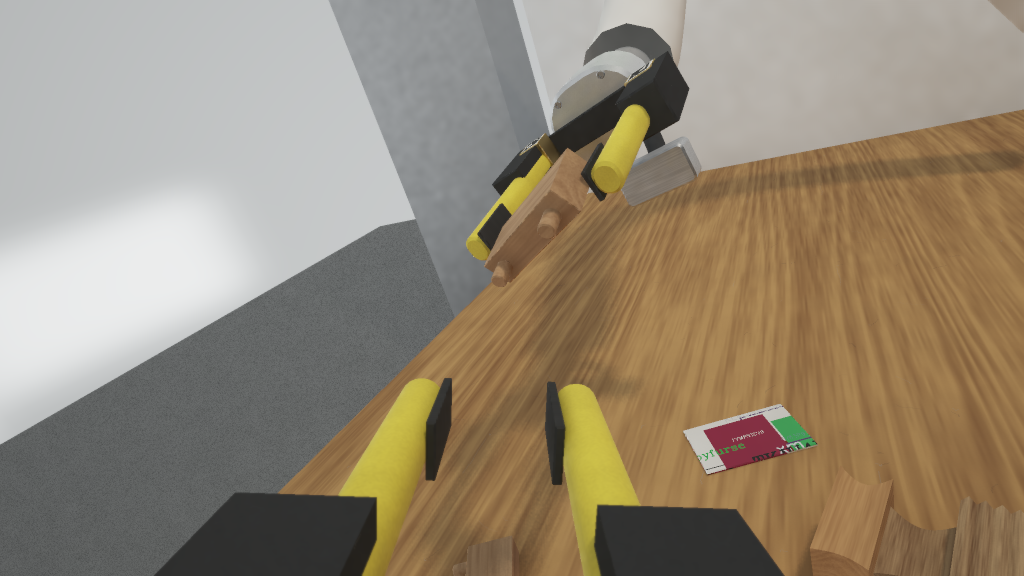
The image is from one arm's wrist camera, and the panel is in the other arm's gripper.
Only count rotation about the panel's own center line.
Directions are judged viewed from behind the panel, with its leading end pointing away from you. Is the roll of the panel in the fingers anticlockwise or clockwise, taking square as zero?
clockwise
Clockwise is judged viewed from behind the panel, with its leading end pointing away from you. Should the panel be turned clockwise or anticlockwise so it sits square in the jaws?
anticlockwise
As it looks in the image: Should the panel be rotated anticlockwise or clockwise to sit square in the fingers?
clockwise
